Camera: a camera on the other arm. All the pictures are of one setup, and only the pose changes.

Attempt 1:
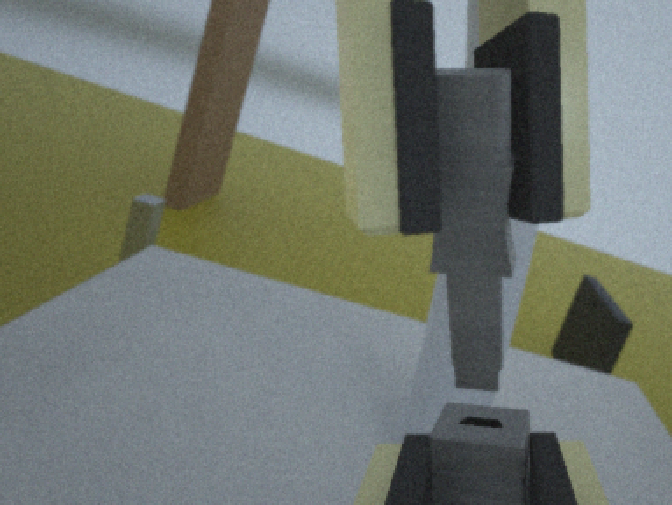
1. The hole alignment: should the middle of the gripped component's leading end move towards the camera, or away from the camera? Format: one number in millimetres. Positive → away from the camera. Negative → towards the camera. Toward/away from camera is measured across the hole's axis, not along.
3.2
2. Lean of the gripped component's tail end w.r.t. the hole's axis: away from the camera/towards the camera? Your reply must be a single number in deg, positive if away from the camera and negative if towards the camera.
-18
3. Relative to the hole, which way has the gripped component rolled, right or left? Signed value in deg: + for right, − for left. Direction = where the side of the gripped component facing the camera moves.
3

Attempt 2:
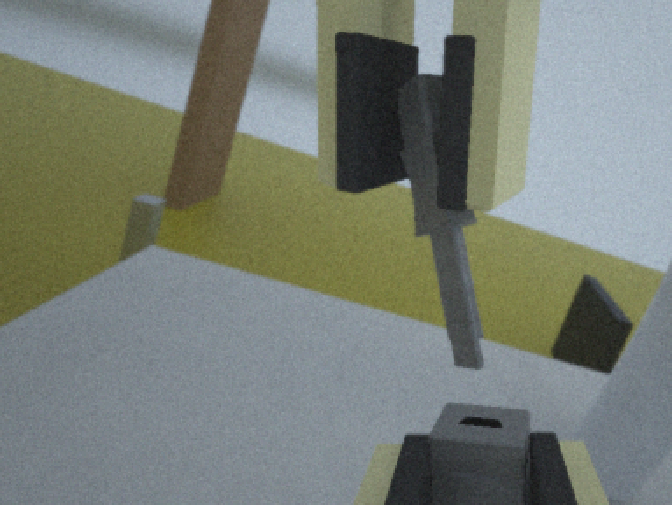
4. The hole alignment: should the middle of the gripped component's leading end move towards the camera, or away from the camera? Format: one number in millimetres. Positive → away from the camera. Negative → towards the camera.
-0.2
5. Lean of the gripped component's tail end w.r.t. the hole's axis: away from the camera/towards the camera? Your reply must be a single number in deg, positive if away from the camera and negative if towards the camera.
13
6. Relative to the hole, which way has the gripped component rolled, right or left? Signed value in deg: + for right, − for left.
-39

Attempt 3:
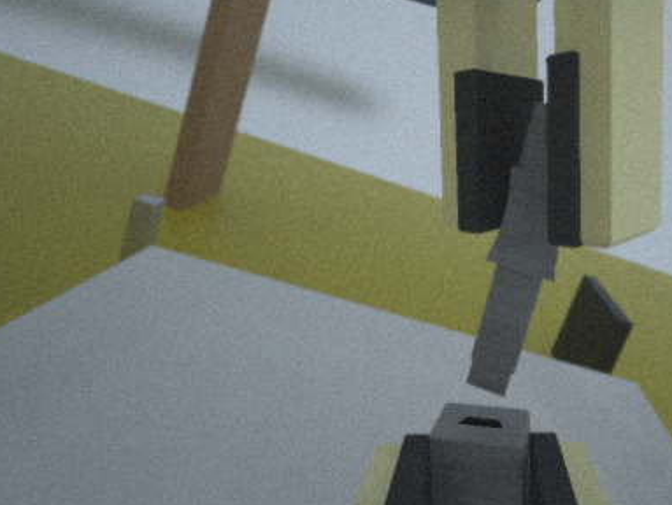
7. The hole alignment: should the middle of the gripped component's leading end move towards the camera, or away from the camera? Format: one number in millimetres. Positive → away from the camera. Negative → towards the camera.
-4.5
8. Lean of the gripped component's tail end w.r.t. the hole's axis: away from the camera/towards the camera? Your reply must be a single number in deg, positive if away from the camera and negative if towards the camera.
-4
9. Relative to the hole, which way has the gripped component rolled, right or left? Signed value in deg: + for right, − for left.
0

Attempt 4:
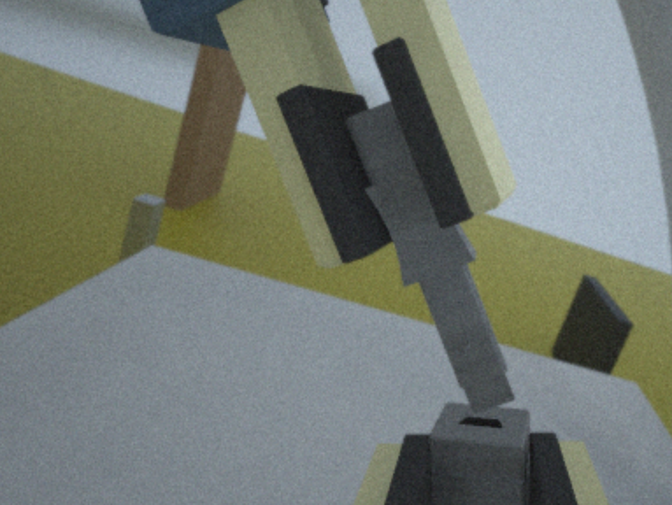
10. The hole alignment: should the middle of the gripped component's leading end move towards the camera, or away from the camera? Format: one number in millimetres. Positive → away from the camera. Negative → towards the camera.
5.4
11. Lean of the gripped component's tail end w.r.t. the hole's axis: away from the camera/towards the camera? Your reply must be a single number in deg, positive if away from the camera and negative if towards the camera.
3
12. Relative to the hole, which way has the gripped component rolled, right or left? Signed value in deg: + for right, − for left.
10

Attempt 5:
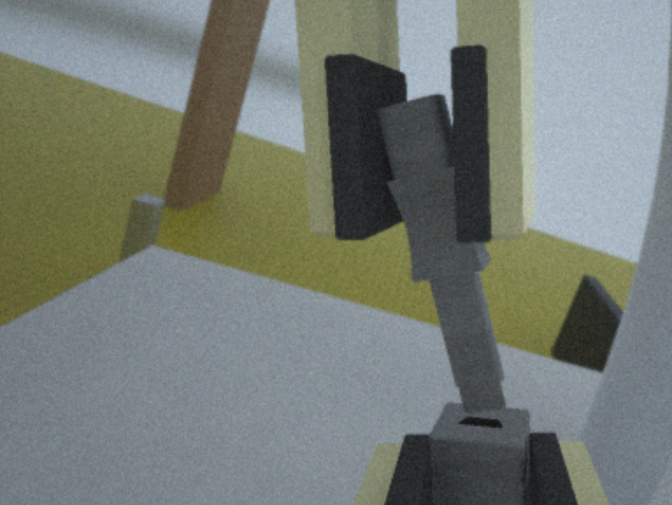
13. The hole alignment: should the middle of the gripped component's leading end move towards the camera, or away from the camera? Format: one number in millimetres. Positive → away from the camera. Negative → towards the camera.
4.2
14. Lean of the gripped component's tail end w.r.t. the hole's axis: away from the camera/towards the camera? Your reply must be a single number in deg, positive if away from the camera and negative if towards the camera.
1
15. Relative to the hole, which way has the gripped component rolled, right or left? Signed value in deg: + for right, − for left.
-1

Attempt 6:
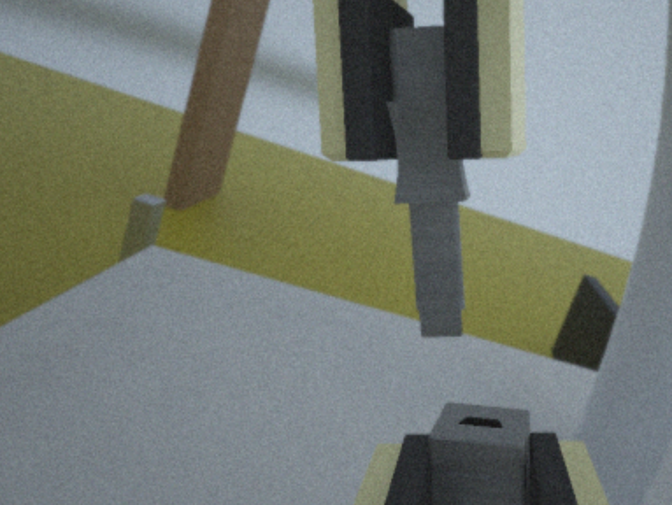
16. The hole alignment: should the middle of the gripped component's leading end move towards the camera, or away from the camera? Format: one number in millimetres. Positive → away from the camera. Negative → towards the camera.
-2.5
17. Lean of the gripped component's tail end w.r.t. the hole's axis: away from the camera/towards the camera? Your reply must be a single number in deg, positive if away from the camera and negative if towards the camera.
-1
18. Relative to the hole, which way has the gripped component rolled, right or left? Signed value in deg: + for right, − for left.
8

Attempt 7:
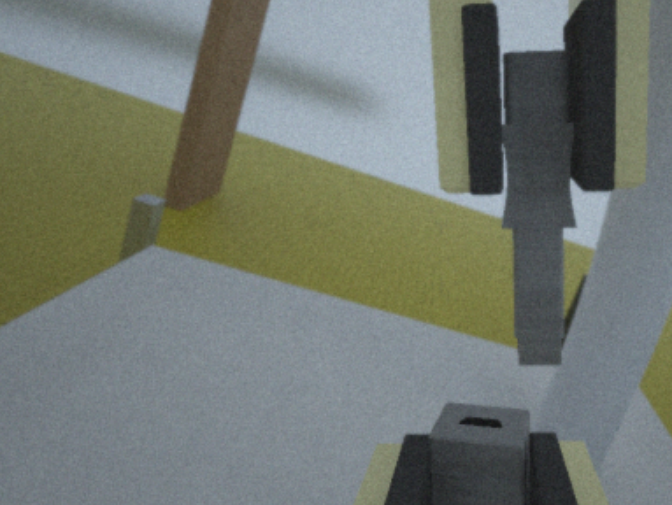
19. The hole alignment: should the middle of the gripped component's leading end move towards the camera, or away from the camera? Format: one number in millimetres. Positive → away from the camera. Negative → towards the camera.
0.4
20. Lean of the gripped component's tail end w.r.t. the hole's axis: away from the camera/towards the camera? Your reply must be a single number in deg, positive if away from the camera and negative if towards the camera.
0
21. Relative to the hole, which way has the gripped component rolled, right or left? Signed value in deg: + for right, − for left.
9
